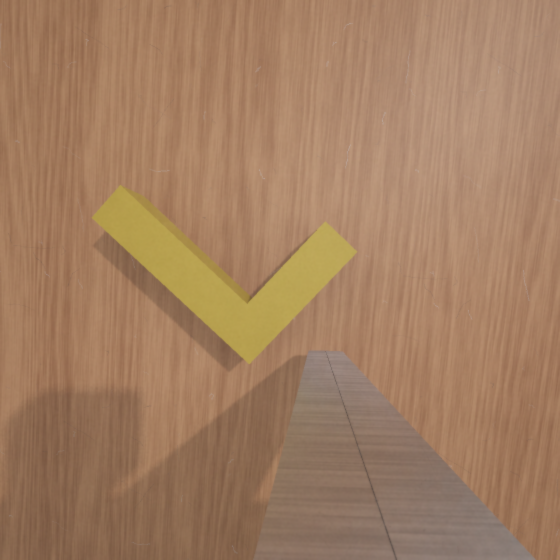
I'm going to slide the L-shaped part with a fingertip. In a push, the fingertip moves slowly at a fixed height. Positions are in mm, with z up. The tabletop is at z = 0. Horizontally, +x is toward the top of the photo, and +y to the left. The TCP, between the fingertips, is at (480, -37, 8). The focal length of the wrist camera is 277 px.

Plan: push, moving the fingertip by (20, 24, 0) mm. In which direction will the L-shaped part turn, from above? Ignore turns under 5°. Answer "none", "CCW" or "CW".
none

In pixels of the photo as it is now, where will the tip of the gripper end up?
(267, 306)
